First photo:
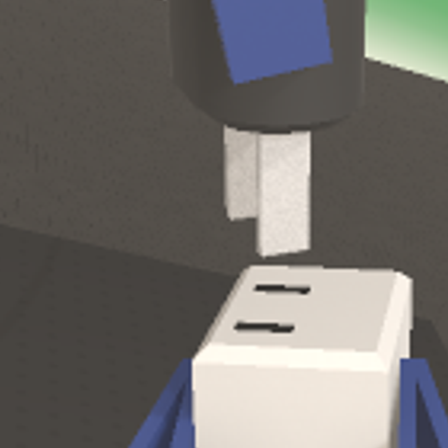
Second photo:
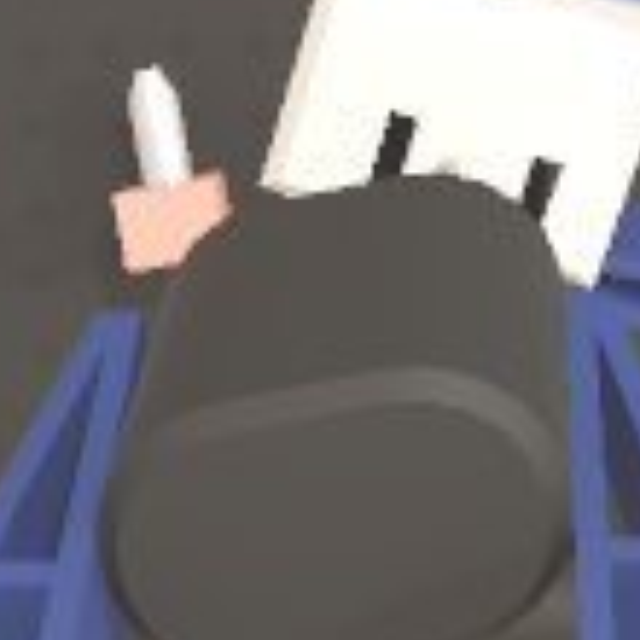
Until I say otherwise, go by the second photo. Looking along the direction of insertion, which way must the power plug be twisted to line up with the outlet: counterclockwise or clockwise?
clockwise
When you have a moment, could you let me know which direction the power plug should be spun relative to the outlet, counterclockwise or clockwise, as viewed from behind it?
Clockwise
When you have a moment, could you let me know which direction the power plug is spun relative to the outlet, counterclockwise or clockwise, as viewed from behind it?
Counterclockwise
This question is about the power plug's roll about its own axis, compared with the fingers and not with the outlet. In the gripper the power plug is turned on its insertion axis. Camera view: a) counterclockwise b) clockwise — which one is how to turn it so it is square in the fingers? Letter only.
b
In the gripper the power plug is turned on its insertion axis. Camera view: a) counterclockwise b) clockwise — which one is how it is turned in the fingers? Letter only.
a
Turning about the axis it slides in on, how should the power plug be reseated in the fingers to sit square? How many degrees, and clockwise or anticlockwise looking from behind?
10 degrees clockwise
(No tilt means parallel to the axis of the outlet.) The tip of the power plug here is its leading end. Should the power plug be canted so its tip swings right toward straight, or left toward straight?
Right
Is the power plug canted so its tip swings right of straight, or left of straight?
Left
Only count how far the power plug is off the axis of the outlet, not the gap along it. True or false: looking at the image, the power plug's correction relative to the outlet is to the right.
True
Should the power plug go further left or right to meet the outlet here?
right
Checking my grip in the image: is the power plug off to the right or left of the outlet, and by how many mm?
Left, 6.2 mm
